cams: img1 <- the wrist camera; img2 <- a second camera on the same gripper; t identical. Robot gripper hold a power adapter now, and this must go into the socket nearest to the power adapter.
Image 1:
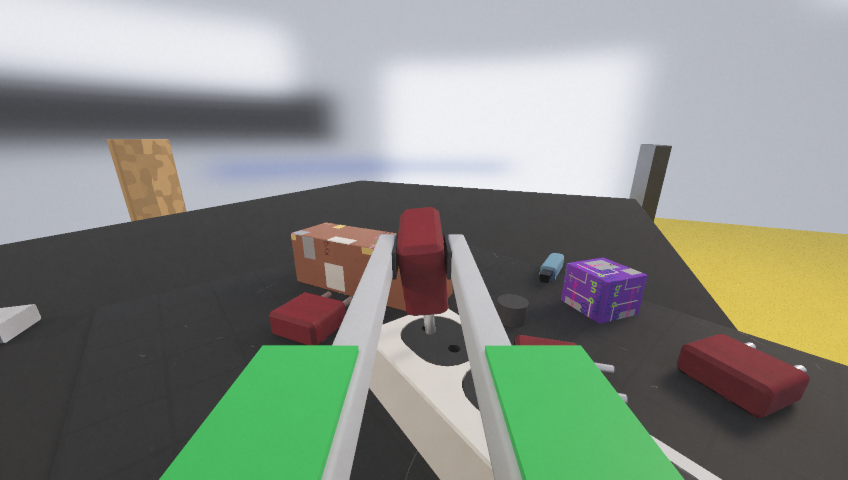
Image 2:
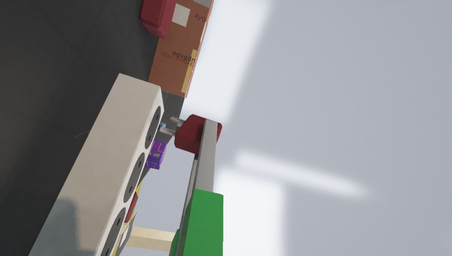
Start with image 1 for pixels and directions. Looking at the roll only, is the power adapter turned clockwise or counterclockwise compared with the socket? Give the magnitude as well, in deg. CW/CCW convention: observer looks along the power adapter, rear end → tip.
clockwise, 36°
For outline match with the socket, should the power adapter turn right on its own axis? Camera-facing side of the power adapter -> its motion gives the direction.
yes
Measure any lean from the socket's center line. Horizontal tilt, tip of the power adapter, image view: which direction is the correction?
Left
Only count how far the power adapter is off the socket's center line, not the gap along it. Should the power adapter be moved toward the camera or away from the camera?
toward the camera
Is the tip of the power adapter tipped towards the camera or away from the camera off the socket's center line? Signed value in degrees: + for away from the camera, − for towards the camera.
+12
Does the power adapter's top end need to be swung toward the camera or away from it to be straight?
The top end needs to be swung away from the camera.
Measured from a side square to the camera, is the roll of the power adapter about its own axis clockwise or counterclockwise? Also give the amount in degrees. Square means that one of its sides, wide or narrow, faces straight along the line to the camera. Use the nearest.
clockwise, 3°
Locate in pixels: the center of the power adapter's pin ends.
(429, 315)
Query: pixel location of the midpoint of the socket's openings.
(440, 337)
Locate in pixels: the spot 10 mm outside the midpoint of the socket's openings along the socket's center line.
(440, 318)
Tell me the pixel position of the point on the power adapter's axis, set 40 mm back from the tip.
(420, 239)
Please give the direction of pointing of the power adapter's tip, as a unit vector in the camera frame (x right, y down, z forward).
[0.10, 0.85, 0.51]
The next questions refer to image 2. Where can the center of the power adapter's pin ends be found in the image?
(166, 123)
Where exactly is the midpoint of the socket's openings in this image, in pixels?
(153, 127)
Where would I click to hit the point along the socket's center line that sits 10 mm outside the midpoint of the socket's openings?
(165, 130)
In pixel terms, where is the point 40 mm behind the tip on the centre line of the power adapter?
(210, 138)
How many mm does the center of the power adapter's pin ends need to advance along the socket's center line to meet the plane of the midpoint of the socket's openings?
9 mm
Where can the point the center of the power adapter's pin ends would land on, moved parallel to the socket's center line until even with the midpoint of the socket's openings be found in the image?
(155, 120)
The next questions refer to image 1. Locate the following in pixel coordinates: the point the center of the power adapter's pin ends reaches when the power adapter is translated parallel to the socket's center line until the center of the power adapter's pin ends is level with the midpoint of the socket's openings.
(429, 332)
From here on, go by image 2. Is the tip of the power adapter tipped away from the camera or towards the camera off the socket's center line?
away
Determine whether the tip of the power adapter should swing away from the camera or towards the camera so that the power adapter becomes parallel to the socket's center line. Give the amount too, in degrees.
towards, 13°
